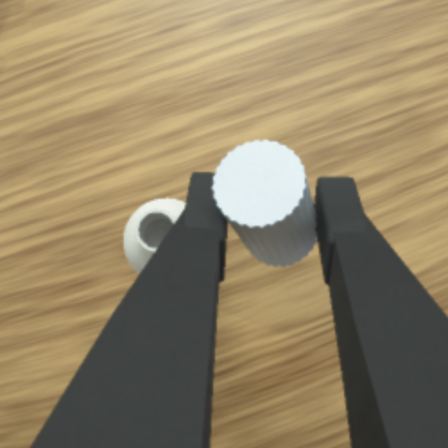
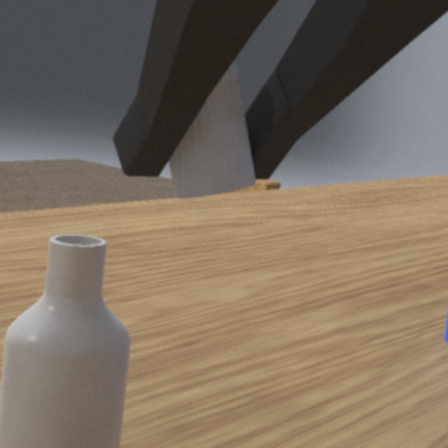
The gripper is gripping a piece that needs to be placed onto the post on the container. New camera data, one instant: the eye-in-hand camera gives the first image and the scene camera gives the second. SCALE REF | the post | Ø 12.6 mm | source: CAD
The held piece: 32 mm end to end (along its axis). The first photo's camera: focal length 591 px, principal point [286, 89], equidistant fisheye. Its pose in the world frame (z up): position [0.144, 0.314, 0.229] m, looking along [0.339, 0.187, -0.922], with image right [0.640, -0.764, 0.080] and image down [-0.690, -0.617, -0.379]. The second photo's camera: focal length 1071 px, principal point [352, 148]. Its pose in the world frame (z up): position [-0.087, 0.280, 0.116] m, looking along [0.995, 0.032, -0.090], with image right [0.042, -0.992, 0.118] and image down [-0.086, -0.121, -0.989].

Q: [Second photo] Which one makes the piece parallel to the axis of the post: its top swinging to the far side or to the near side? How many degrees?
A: 3.0 deg to the near side
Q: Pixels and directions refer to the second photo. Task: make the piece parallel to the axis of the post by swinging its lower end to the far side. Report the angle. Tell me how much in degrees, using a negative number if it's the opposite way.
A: 3.0
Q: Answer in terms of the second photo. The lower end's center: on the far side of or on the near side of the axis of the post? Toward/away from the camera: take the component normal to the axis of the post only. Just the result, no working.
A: far side
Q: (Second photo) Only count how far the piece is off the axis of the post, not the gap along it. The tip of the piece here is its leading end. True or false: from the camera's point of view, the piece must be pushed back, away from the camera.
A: False
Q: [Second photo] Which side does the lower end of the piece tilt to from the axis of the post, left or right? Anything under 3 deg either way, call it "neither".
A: right
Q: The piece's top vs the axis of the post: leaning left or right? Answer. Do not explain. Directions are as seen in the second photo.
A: left
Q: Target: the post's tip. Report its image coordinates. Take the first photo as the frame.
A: [156, 230]
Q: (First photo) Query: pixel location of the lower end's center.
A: [280, 230]
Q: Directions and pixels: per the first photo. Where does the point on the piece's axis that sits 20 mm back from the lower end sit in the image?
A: [268, 202]
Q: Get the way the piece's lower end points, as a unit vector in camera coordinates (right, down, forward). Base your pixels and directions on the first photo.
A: [0.13, 0.53, 0.84]
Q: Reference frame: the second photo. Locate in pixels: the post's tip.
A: [78, 240]
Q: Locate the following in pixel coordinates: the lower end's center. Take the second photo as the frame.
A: [215, 190]
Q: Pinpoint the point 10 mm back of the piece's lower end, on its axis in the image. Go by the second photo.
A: [208, 149]
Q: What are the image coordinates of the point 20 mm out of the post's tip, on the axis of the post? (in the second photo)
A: [87, 152]
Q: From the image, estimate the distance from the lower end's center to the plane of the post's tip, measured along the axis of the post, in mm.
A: 12.0
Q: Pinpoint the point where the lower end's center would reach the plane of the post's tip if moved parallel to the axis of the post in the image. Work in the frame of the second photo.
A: [210, 238]
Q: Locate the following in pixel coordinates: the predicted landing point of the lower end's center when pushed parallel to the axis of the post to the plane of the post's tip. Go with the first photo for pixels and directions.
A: [277, 236]
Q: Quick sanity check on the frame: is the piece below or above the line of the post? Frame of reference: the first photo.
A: Below
